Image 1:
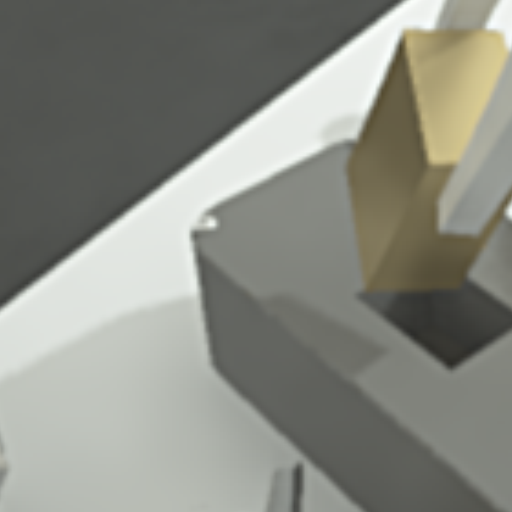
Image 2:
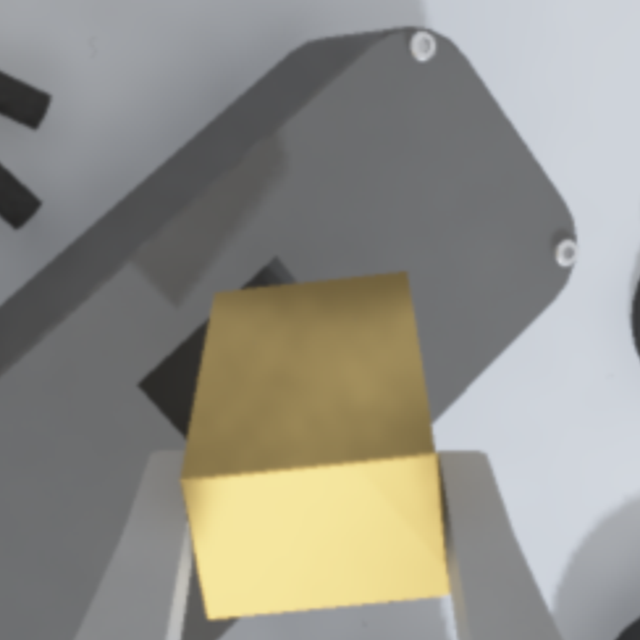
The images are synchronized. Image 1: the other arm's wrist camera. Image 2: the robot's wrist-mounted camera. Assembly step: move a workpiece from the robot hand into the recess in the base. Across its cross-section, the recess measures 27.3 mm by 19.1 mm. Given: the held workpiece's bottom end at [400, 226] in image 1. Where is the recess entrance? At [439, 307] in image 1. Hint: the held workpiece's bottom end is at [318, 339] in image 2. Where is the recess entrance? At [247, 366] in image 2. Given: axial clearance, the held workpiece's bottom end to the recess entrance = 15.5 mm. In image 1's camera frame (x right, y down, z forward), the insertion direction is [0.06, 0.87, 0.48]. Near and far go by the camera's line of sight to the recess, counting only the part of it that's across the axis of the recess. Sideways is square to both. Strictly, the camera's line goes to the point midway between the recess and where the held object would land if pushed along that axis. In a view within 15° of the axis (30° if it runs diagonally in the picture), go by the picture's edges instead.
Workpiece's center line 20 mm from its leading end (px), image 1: [429, 170]
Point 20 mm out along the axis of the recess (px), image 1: [435, 221]
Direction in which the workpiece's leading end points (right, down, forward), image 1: [-0.24, 0.61, 0.75]
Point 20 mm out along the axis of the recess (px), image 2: [297, 396]
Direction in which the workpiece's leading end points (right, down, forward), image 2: [0.00, -0.39, 0.92]
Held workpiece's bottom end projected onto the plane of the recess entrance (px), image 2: [278, 320]
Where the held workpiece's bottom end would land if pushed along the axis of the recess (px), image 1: [404, 291]

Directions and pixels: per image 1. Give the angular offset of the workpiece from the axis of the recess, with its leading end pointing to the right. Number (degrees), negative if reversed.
-17

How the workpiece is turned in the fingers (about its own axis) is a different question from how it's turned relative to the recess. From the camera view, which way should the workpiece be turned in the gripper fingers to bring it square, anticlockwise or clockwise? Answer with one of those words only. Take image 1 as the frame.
clockwise

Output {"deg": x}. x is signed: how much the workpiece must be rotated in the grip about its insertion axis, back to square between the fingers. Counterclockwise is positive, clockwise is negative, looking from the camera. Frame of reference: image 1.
{"deg": -7}

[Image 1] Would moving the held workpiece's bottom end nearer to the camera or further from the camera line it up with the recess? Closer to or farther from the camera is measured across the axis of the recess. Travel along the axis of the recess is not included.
Nearer

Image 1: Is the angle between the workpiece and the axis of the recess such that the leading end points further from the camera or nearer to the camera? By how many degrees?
Further, 23 deg

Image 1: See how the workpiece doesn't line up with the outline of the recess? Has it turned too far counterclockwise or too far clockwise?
clockwise

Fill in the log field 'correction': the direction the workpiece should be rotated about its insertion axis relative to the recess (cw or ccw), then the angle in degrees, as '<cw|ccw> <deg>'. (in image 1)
ccw 29

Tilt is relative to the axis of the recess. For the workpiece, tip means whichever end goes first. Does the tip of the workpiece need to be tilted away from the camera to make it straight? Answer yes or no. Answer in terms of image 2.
no

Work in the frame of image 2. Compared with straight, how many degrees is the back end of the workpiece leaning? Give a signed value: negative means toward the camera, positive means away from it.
-11°
